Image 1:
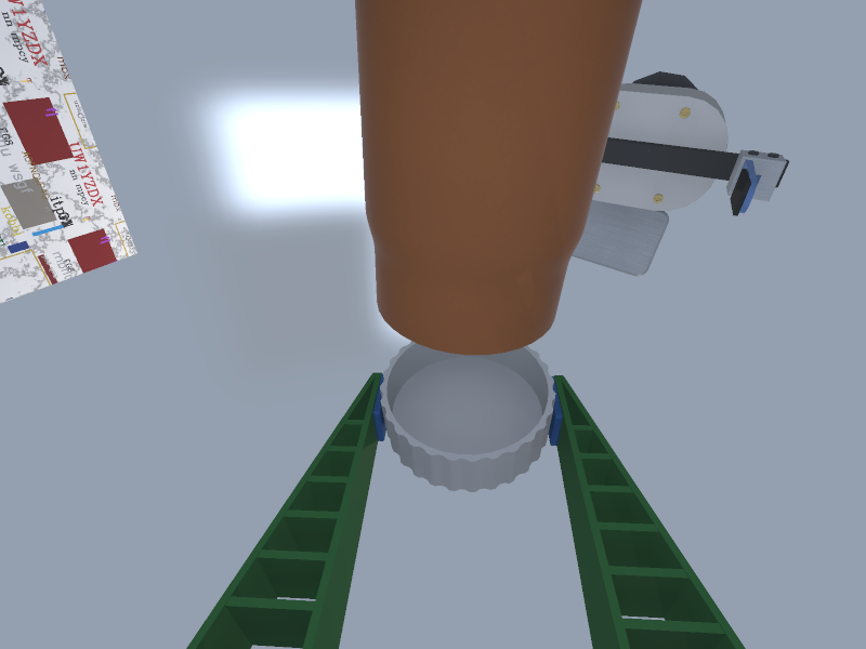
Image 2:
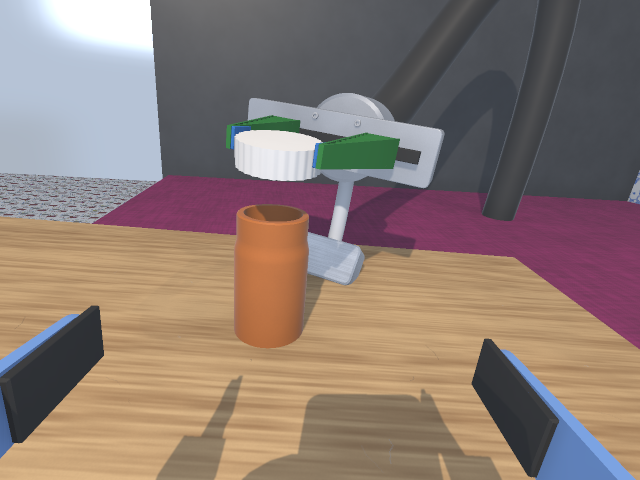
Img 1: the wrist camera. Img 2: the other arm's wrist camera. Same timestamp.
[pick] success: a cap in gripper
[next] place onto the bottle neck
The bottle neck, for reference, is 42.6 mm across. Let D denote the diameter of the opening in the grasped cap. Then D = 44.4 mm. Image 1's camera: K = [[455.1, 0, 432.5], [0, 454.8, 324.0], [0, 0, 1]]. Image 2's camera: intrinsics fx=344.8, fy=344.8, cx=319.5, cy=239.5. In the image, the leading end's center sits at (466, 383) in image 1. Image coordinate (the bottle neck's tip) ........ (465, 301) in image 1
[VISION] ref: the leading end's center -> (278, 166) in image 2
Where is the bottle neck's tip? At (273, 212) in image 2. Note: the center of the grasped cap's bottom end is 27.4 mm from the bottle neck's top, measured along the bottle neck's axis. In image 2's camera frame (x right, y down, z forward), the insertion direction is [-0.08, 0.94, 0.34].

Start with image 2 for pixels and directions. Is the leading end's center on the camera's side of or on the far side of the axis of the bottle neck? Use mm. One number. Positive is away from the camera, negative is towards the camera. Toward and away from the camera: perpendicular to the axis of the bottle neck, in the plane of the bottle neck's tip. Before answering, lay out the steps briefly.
Image 2: leading end at (278, 166), bottle neck at (273, 212)
Image 1: leading end at (466, 383), bottle neck at (465, 301)
Let g be the gap along the axis, d the offset away from image 2's camera, and s the offset to the right in image 2
s ≈ 2.0 mm
In image 2 it looks 26.0 mm out along the axis: 0.96 g + 0.27 d = 26.0
In image 1 it looks 2.4 mm across the axis (right is positive): -0.44 d + 0.9 s = 2.4
Solving: g = 27.5 mm, d = -1.4 mm
Answer: -1.4
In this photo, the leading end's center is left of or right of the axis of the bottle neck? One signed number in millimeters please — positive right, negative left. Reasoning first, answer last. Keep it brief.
Leading end at (278, 166), bottle neck at (273, 212)
Gap along the axis ≈ 27.4 mm
Pushed straight on, it lands at (276, 213)
Its miss has a component of 3.3 px right
Scale that way ≈ 1.71 px/mm
Offset = 3.3 / 1.71 = 1.9 mm
Answer: 1.9
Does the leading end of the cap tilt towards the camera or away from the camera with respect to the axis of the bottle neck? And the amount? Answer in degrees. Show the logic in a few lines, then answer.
If it were straight, the cap would be seen about 82° from end-on
It's seen about 73° from end-on
Its back end leans 82 - 73 = 9° towards the camera, so its leading end points away from the camera
Answer: Away, 9°
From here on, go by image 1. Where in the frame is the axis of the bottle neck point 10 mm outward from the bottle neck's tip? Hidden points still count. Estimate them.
(462, 334)
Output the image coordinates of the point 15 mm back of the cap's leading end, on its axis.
(466, 416)
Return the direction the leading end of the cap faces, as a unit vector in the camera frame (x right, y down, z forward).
[-0.05, -0.73, -0.68]
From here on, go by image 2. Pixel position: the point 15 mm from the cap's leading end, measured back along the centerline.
(280, 139)
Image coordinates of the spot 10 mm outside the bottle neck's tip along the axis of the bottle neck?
(274, 196)
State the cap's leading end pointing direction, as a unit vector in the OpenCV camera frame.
[-0.11, 0.88, 0.47]
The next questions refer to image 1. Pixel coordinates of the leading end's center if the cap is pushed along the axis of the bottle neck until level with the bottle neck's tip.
(475, 300)
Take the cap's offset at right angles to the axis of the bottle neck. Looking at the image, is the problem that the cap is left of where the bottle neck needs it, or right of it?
It's right of it.
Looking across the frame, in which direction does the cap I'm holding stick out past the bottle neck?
To the right.
